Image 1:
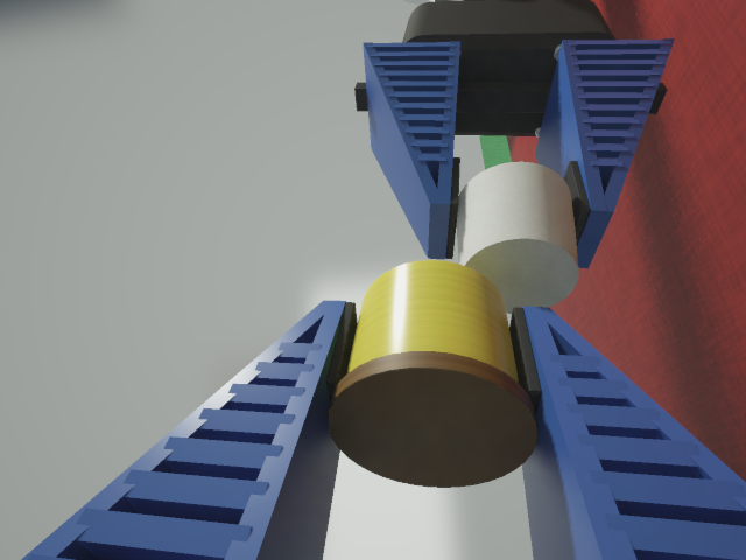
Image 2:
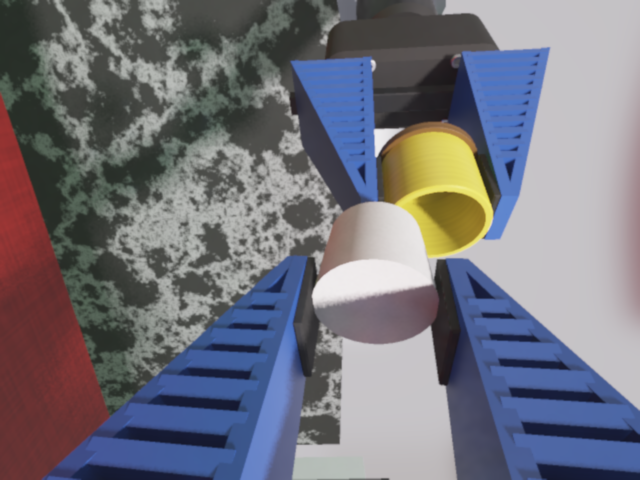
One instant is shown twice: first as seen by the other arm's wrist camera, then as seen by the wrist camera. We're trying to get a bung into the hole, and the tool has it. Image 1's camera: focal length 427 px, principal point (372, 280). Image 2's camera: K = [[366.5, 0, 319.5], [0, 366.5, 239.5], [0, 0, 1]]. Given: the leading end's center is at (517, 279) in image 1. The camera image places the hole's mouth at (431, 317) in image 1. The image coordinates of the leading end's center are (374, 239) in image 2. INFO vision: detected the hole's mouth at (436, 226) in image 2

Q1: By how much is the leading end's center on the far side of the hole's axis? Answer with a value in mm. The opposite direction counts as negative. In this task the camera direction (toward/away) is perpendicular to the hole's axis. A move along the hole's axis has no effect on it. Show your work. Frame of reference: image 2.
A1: Image 2: leading end at (374, 239), hole at (436, 226)
Image 1: leading end at (517, 279), hole at (431, 317)
Let g be the gap along the axis, d the offset away from image 2's camera, and s the offset to the right in image 2
s ≈ -16.7 mm
In image 2 it looks 0.3 mm out along the axis: 0.74 g + 0.67 d + 0.07 s = 0.3
In image 1 it looks 8.5 mm out along the axis: 0.68 g - 0.72 d + 0.13 s = 8.5
Solving: g = 8.3 mm, d = -7.0 mm
So: -7.0

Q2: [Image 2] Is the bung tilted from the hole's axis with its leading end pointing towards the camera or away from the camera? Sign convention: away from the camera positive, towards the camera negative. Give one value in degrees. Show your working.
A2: If it were straight, the bung would be seen about 49° from end-on
It's seen about 39° from end-on
Its tail end leans 49 - 39 = 10° towards the camera, so its leading end points away from the camera
So: 10
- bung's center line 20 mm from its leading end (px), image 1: (512, 217)
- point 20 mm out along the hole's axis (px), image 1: (433, 260)
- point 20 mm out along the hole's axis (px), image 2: (448, 285)
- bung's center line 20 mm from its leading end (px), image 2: (374, 295)
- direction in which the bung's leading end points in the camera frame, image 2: [0.12, -0.63, 0.77]
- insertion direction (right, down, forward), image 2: [0.06, -0.75, 0.65]
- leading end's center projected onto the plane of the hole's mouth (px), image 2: (373, 217)
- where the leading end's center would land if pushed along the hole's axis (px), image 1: (523, 305)

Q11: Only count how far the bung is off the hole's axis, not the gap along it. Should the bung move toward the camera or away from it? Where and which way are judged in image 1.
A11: away
